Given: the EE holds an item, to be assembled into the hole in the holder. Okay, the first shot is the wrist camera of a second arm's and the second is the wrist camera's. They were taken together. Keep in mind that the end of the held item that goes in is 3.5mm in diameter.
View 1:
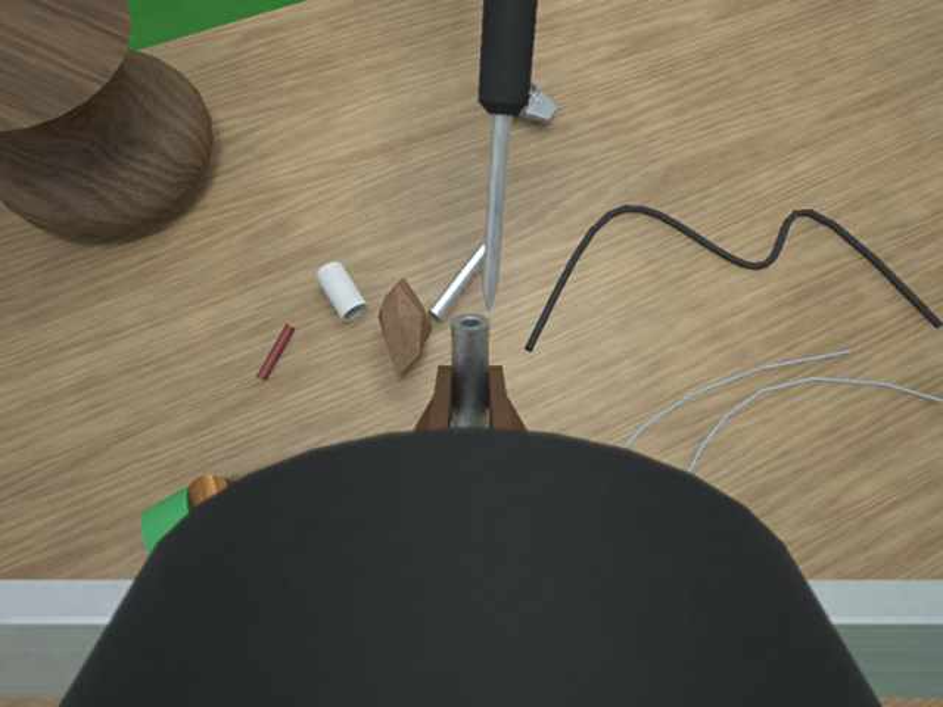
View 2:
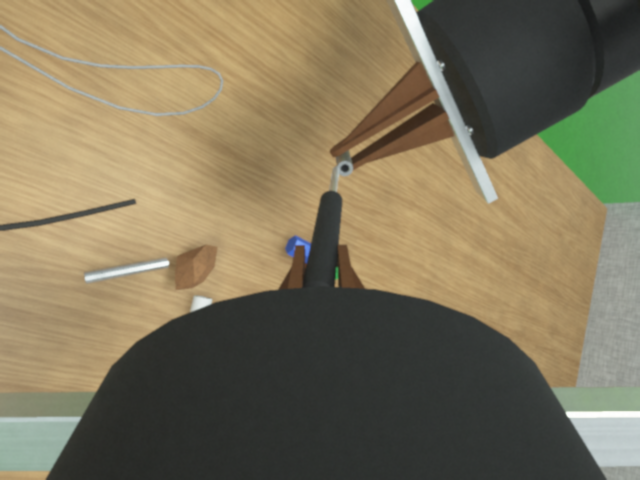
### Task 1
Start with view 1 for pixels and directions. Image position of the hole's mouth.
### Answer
[470, 321]
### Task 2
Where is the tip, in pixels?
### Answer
[488, 311]
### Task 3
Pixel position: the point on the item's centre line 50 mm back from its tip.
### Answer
[507, 36]
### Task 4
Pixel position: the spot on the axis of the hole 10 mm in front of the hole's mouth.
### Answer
[470, 275]
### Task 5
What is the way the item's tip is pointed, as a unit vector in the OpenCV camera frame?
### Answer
[-0.05, 0.91, 0.40]
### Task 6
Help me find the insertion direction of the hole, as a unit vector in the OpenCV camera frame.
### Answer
[0.00, 0.88, 0.47]
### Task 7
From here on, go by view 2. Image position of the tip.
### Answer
[336, 166]
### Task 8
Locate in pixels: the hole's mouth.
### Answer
[344, 168]
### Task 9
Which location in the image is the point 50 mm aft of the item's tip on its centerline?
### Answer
[329, 212]
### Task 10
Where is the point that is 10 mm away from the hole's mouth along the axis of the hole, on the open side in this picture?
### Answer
[346, 176]
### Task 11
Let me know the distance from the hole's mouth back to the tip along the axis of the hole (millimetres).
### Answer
1.0 mm
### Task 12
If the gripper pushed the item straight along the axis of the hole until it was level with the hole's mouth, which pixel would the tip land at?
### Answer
[336, 165]
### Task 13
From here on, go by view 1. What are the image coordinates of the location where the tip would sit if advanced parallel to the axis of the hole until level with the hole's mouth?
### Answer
[488, 316]
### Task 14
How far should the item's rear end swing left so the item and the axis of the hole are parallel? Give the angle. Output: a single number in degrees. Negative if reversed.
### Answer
+3
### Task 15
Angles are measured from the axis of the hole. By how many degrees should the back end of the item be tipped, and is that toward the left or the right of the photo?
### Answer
3°, toward the left.
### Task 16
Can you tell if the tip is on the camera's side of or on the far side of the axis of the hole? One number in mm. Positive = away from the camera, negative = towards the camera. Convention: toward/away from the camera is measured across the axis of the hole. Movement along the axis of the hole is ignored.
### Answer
+2.7
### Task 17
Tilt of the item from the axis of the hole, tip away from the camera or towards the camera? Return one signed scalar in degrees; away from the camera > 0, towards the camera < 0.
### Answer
-5
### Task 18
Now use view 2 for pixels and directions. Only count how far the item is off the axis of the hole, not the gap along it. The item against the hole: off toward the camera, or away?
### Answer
toward the camera
